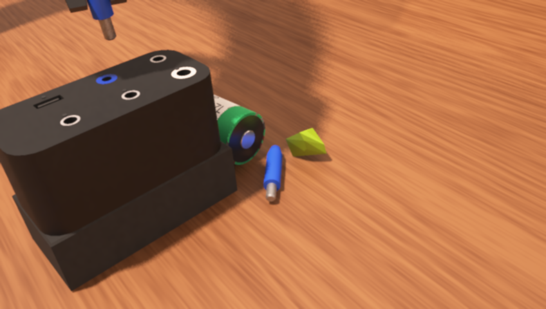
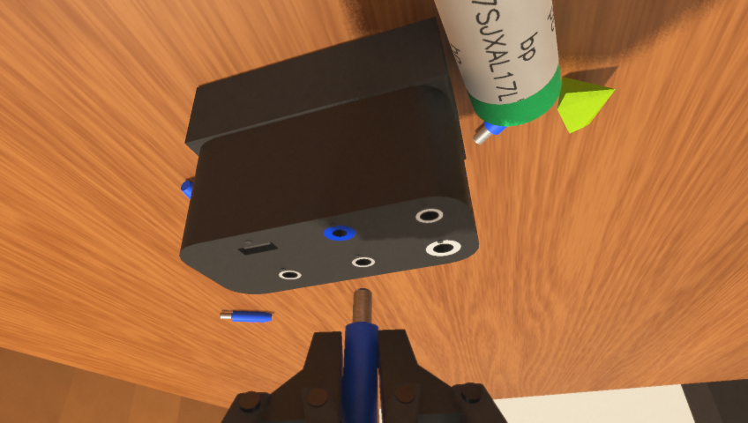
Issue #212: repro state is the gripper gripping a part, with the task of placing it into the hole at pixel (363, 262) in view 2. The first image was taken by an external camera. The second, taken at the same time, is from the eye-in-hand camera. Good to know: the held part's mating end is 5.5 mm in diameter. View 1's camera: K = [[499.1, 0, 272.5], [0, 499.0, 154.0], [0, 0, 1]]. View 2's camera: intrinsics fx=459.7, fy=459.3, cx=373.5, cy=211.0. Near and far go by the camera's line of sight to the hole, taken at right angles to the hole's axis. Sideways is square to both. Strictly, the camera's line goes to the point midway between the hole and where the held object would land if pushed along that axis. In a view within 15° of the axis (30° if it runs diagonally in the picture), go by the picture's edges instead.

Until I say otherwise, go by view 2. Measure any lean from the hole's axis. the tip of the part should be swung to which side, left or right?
left
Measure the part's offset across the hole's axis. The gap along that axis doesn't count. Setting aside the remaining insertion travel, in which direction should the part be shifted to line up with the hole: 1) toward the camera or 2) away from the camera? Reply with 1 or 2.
2
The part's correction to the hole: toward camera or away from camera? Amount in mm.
Away from camera, 21 mm.
